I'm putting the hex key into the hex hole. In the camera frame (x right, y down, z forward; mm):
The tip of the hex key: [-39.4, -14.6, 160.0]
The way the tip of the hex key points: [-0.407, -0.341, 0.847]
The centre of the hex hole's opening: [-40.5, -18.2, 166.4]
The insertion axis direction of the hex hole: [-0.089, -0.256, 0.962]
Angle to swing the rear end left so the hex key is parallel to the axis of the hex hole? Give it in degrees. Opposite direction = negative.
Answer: +18.9

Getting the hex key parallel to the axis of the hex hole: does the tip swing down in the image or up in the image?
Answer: down

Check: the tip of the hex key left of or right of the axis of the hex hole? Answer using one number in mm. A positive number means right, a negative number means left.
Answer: +0.5

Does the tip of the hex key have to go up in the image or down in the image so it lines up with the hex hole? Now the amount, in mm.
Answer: 1.9 mm up
